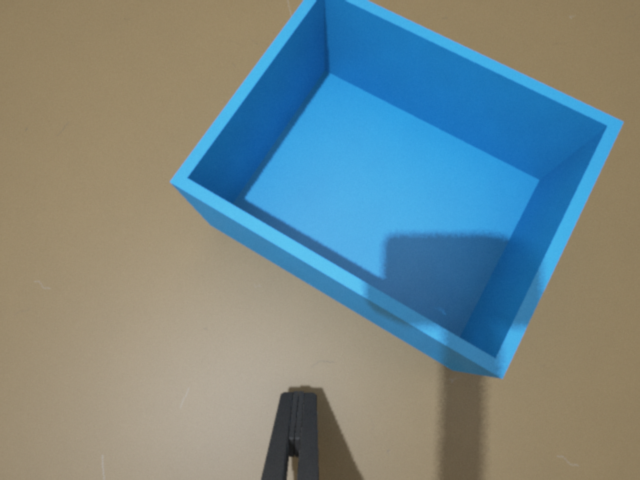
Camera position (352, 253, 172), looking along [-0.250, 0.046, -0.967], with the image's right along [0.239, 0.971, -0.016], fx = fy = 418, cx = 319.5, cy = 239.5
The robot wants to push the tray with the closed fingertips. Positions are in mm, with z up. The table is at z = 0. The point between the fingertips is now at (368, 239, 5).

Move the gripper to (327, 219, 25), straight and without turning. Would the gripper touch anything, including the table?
No
